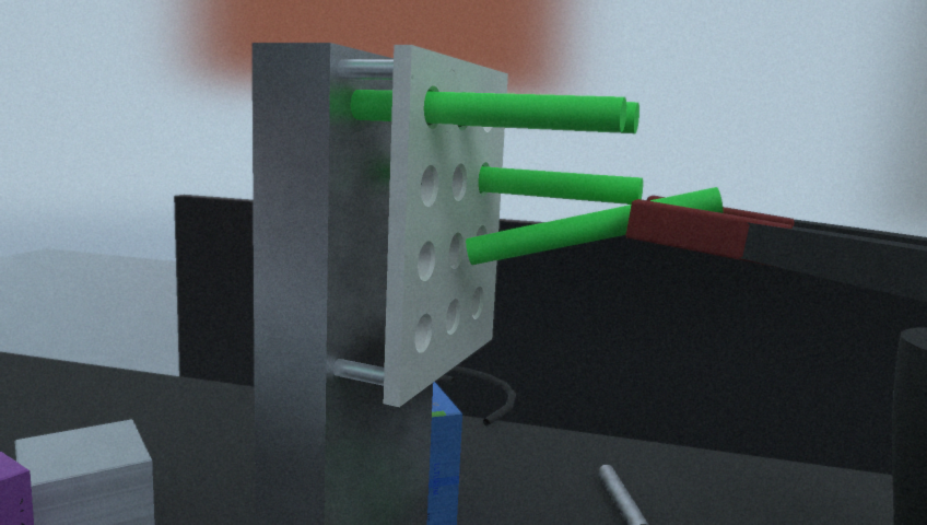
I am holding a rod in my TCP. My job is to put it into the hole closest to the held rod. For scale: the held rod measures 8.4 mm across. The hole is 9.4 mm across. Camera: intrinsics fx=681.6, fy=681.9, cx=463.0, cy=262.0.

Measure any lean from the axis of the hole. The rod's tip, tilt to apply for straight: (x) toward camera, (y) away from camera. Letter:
y
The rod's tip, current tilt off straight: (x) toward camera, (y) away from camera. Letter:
x
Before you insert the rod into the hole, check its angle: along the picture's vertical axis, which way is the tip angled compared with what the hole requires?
Down
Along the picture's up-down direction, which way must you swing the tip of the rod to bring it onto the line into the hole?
Upward
